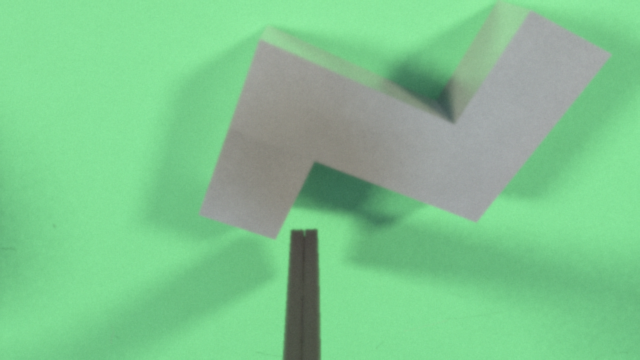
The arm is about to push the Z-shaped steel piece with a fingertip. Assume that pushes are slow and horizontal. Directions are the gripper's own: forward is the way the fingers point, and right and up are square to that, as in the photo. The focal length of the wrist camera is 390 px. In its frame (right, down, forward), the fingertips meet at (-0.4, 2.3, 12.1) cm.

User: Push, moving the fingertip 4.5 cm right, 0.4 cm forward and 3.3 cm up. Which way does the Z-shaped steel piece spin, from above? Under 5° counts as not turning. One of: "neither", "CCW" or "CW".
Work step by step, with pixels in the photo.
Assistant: The push goes from (305, 253) to (471, 155).
In the photo, it goes mostly right.
The center of mass is at (378, 129). Projected to the push's height, it's at (379, 133).
The push's line passes below the center of mass.
Pushing right, below the center of mass, turns it counterclockwise.
Answer: CCW
